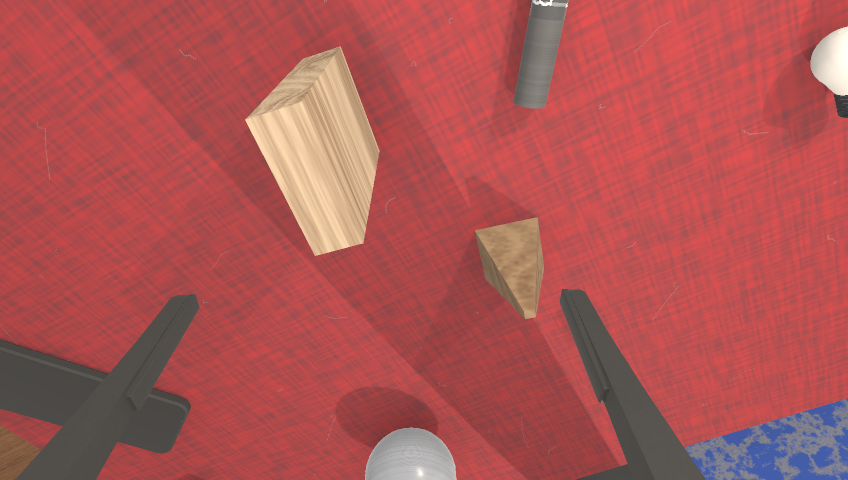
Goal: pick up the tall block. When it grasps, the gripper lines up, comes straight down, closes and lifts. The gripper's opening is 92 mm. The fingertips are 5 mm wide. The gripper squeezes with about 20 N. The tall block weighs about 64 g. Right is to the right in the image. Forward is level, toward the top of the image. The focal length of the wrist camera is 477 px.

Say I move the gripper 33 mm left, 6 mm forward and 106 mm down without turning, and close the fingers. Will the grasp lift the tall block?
Yes.

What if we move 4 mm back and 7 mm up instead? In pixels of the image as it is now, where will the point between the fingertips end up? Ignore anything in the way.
(378, 327)

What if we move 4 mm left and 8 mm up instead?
(362, 319)

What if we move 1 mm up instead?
(379, 301)

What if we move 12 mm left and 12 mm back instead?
(337, 331)
